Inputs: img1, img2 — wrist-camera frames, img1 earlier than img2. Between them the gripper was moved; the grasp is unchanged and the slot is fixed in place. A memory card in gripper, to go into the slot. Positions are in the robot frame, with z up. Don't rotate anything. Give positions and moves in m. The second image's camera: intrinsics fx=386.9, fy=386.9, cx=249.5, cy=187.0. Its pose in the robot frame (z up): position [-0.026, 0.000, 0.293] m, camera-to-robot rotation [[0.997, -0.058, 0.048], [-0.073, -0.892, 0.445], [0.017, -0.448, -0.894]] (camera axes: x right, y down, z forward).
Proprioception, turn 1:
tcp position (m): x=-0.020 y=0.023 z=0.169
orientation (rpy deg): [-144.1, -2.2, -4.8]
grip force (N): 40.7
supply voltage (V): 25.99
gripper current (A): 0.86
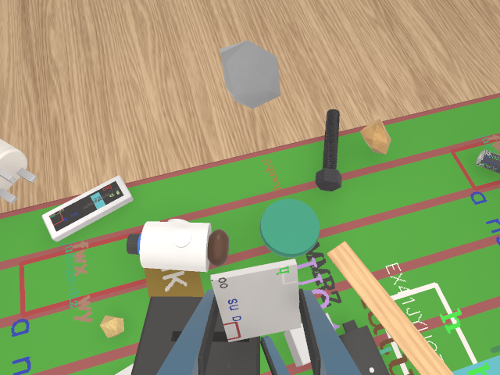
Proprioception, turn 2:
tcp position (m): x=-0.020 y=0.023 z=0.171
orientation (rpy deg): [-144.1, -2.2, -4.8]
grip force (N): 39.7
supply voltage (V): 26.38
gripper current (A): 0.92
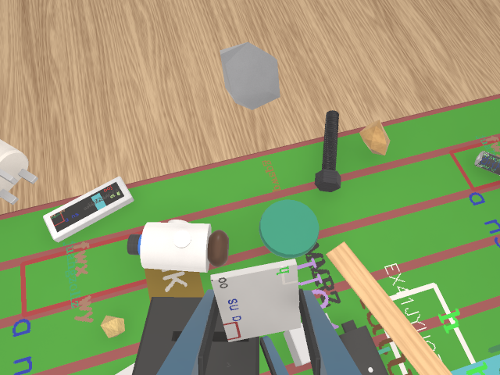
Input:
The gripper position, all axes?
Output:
x=-0.020 y=0.023 z=0.171

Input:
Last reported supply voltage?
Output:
26.38 V
